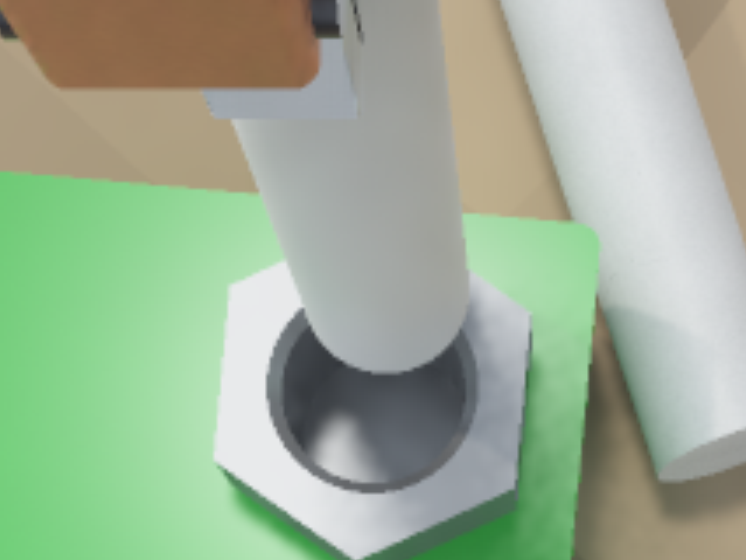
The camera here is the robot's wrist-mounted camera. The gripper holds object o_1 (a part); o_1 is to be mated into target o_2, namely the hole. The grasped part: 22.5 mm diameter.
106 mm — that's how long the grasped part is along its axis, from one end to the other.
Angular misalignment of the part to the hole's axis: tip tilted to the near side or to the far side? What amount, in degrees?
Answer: 0°
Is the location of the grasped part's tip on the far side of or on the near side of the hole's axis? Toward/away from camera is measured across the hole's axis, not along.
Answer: far side
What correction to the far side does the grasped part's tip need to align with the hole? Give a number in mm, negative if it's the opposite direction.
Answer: -12
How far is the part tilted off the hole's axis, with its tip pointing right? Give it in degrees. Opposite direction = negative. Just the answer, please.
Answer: 0
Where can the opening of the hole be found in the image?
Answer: (372, 386)
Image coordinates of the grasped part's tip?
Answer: (386, 289)
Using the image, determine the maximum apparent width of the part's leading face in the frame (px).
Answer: 168
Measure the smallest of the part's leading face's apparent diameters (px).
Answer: 166
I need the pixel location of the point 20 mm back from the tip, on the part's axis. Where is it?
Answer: (372, 232)
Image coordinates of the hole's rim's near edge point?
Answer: (396, 476)
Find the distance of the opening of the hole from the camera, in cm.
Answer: 25.7 cm
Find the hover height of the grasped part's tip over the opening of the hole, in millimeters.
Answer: 1
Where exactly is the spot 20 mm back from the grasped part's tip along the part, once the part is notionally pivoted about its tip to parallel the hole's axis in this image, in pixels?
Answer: (372, 232)
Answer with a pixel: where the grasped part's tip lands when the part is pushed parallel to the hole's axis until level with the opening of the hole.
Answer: (387, 293)
